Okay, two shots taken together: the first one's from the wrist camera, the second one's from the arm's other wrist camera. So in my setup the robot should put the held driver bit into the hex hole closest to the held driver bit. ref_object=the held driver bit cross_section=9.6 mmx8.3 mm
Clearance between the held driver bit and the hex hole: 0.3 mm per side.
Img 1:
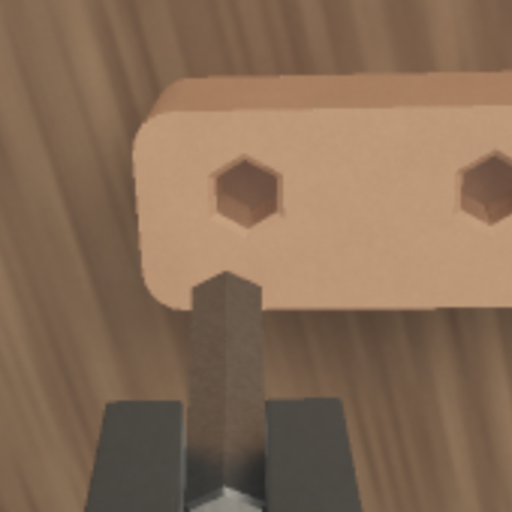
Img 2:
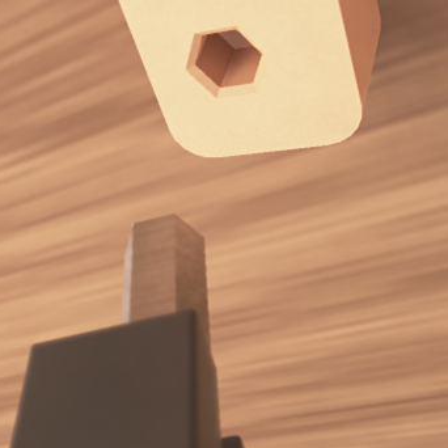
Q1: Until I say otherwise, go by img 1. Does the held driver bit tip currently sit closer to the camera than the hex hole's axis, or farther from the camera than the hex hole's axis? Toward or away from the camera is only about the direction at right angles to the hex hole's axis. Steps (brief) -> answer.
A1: Img 1: leading end at (227, 299), hex hole at (245, 196)
Img 2: leading end at (164, 244), hex hole at (226, 63)
Let g be the gap along the axis, d the offset away from img 1's camera, and s the offset to the right in img 1
s ≈ 0.9 mm
In img 1 it looks 12.3 mm out along the axis: 0.29 g + 0.96 d - 0.01 s = 12.3
In img 2 it looks 21.3 mm out along the axis: 0.58 g - 0.26 d - 0.77 s = 21.3
Solving: g = 38.5 mm, d = 1.2 mm
Answer: farther
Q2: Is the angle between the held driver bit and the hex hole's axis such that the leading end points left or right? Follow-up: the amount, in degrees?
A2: 8° left
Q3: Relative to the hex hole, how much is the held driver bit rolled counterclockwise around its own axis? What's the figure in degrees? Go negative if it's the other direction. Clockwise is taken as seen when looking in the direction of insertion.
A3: -2
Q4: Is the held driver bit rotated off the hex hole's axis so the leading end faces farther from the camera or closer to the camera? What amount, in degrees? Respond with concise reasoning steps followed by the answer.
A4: Leading end at (227, 299)
30 mm back along its center line: (226, 476)
If it were straight, that would be at (201, 405)
The difference has a component of 69.2 px farther from the camera
At about 8.65 px/mm, that's 69.2 / 8.65 = 8.0 mm
Its tail end leans asin(8.0 / 30) = 15° that way, so its leading end points closer to the camera
Answer: 15° closer
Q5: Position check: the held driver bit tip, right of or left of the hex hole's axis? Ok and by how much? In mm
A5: 0.9 mm right
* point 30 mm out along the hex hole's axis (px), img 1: (228, 264)
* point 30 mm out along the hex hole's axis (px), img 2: (172, 200)
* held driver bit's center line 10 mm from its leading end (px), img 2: (164, 298)
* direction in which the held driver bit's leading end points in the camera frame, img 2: [0.02, -0.64, 0.77]
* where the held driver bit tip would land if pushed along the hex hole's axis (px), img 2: (234, 58)
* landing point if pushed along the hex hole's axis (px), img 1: (249, 206)
